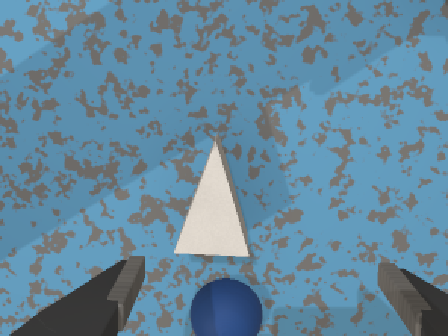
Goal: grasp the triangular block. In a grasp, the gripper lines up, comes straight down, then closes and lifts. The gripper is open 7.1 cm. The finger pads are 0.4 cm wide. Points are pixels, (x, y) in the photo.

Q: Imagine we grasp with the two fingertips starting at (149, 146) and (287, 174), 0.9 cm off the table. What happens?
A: It's held firmly, and lifts cleanly.
